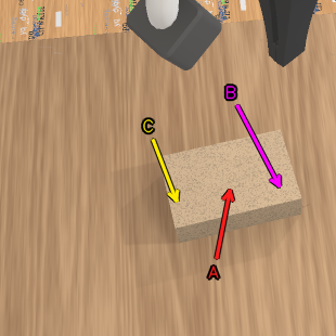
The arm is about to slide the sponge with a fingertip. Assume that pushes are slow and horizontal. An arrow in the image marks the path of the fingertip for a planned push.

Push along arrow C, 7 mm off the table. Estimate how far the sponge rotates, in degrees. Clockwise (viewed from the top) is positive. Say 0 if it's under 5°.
-26

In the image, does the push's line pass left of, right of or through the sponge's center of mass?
Left of it

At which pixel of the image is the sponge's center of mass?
[230, 185]

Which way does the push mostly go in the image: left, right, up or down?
down

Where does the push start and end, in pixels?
From [153, 140] to [176, 200]
